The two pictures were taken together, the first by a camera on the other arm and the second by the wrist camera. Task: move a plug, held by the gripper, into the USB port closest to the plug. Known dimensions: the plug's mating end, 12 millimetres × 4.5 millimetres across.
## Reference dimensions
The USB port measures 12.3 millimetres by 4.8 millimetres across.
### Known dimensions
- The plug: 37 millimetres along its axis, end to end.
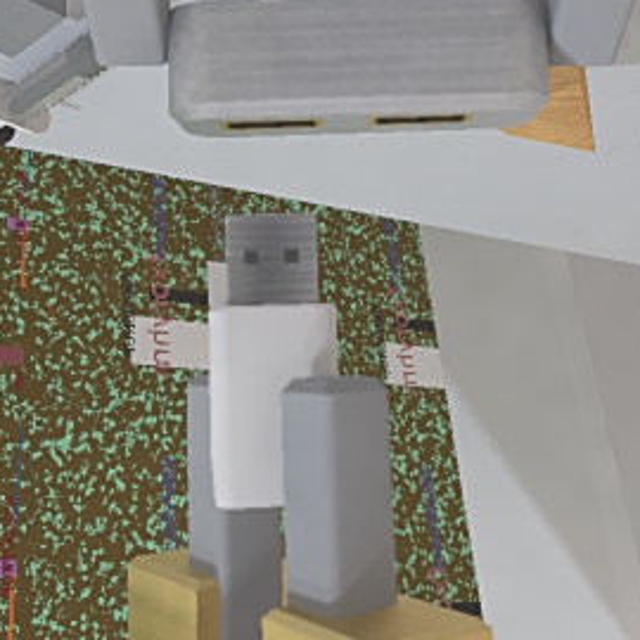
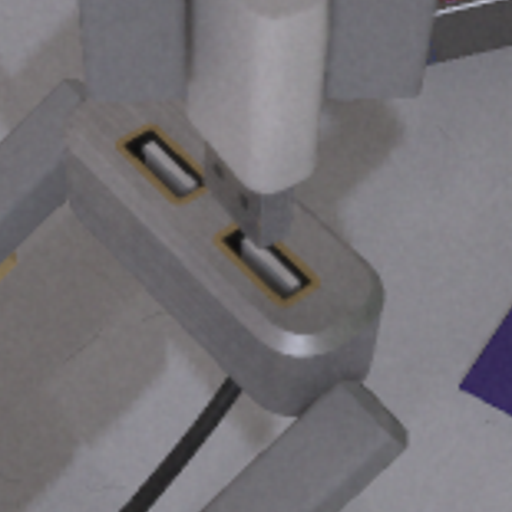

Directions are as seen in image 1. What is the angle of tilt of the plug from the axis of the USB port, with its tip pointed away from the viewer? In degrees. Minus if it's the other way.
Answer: 0

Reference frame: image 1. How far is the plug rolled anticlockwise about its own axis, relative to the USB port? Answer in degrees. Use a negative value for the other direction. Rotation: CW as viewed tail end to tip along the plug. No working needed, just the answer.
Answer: -7

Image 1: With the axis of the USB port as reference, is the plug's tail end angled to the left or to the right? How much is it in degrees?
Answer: 0°

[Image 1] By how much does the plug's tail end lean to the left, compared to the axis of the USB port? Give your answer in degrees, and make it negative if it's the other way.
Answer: 0

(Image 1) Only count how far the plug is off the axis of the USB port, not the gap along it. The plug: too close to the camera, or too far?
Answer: Too close

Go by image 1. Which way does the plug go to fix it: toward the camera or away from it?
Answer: Away from the camera, 4.0 mm.

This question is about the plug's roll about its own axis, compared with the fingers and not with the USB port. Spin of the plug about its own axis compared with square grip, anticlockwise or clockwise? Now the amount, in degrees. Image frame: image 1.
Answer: anticlockwise, 31°
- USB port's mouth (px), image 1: [272, 124]
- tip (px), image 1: [269, 215]
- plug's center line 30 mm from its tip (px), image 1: [275, 445]
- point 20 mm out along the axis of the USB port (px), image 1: [274, 267]
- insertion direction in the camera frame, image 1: [-0.03, -0.99, 0.15]
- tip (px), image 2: [246, 210]
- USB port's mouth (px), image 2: [266, 260]
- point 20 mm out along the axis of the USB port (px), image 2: [274, 153]
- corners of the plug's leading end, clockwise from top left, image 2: [202, 184], [234, 169], [291, 236], [258, 252]
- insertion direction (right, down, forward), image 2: [0.00, 0.61, 0.79]
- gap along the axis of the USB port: 0.0131 m
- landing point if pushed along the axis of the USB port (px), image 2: [242, 277]
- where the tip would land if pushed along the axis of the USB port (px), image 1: [268, 119]

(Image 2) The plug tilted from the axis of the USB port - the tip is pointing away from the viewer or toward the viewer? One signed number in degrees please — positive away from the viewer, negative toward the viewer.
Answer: 0

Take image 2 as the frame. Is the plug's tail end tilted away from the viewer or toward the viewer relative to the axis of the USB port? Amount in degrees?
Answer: 0°
